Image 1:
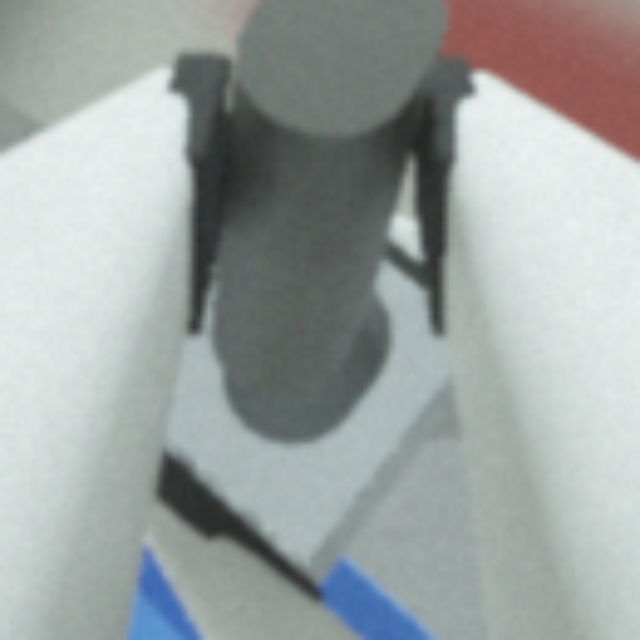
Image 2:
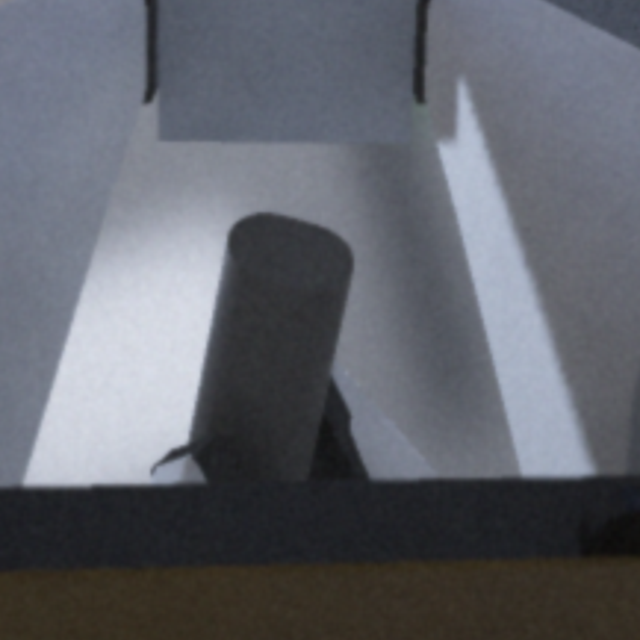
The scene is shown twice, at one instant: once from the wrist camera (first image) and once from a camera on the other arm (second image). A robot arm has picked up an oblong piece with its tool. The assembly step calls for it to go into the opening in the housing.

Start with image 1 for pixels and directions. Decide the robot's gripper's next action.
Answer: Swing the oblong piece's back end 4 degrees left and 9 degrees down in the image, pivoting on its leading end. Twist it 11 degrees clockwise, as seen from its back end. Shift the oblong piece 2 mm right and 3 mm up in the image. Then slide it straight in.
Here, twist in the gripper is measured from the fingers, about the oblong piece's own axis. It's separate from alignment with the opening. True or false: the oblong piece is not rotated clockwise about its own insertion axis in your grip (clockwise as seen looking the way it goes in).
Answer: False
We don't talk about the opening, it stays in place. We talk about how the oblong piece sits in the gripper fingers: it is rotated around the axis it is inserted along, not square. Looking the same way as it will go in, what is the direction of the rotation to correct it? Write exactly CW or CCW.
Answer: CCW
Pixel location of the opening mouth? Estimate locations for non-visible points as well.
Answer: (308, 352)
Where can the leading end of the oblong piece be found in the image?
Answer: (292, 310)
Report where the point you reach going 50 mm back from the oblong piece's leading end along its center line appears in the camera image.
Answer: (336, 70)
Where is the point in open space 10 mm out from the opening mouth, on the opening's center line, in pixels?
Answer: (308, 331)
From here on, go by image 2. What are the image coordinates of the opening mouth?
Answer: (275, 86)
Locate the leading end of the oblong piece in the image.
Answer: (290, 249)
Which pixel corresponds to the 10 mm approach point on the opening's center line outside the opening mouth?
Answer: (273, 145)
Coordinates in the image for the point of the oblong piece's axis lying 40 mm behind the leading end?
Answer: (247, 456)
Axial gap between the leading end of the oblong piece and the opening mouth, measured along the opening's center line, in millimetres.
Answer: 28 mm
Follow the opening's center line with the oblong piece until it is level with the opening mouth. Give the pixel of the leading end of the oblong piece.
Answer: (295, 86)
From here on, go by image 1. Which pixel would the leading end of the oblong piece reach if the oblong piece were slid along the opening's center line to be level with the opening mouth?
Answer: (292, 372)
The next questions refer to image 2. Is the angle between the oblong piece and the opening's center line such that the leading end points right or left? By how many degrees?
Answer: Right, 9 degrees
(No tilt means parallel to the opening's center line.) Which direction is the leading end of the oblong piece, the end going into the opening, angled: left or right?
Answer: right
